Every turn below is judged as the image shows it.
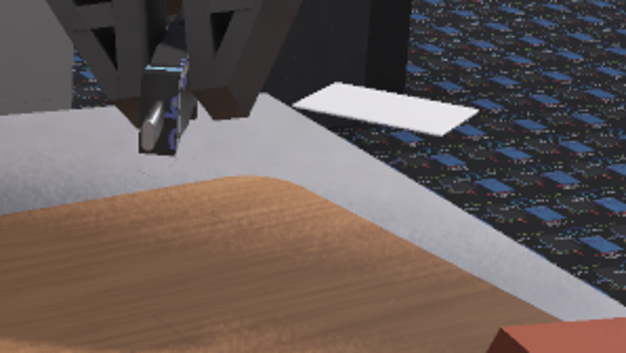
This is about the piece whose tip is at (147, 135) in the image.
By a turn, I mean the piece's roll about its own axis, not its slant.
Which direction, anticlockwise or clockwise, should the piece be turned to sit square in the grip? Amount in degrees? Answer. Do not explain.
Anticlockwise, 12°

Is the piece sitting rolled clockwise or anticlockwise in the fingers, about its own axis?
Clockwise
